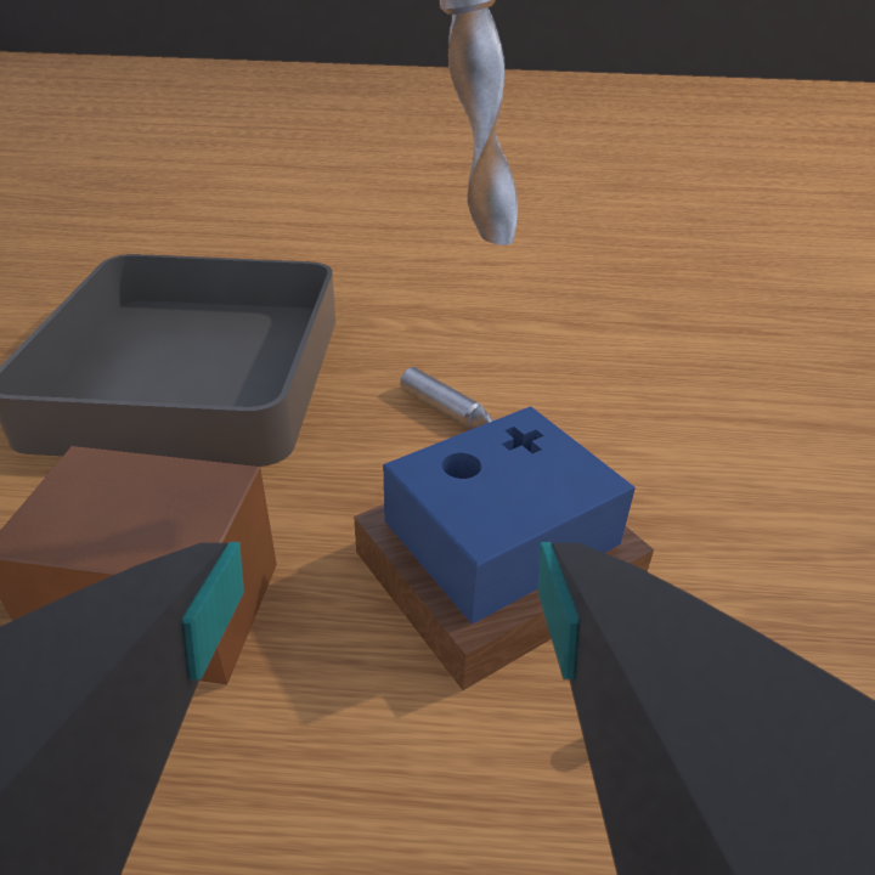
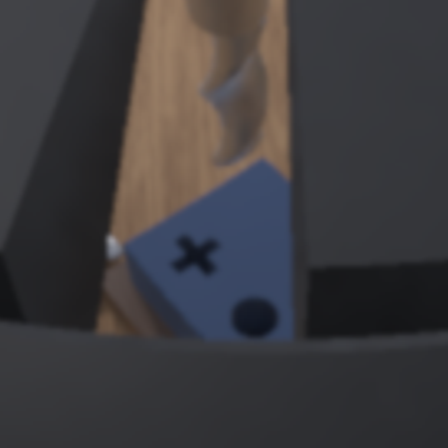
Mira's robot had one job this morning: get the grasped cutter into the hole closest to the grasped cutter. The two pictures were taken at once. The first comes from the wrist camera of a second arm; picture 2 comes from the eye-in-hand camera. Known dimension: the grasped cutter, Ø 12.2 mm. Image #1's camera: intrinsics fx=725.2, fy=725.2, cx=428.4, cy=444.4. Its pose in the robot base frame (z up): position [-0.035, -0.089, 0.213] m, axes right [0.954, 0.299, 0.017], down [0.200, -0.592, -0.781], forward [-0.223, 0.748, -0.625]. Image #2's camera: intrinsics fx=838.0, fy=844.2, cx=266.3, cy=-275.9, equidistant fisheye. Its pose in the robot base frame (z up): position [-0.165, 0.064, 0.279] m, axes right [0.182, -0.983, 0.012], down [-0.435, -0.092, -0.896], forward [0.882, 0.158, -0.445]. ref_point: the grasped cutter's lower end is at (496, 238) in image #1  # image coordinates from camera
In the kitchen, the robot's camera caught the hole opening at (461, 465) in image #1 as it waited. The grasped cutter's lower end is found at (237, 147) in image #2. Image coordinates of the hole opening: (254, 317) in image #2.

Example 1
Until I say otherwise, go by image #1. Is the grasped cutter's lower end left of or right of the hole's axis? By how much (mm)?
5.4 mm right
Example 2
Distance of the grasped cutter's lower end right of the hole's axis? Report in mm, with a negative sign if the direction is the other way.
5.4
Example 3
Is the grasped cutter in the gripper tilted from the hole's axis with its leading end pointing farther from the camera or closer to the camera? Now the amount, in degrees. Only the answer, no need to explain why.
1 degree closer
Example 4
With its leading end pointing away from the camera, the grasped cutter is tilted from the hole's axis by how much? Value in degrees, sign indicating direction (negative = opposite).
-1
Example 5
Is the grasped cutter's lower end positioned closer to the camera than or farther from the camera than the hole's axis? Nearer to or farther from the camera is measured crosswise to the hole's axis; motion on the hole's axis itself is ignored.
Farther
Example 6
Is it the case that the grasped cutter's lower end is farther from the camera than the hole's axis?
Yes
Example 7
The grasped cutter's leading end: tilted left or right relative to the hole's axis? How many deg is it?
11 degrees right
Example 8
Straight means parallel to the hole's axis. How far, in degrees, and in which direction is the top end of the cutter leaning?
11° to the left
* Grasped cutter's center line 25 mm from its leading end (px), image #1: (484, 135)
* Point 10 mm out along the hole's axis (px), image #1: (463, 440)
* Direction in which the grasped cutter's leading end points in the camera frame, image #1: [0.17, 0.79, 0.59]
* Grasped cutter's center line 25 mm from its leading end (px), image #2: (233, 88)
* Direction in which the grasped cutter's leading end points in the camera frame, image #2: [0.00, 0.80, 0.60]
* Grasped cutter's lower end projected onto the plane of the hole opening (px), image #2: (241, 299)
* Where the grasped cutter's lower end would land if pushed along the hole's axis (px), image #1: (479, 460)
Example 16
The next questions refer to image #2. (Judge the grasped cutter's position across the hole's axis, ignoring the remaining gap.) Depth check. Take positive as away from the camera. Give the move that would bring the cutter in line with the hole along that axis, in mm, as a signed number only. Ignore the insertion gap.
-5.3
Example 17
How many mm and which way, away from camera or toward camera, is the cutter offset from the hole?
5.3 mm away from the camera.
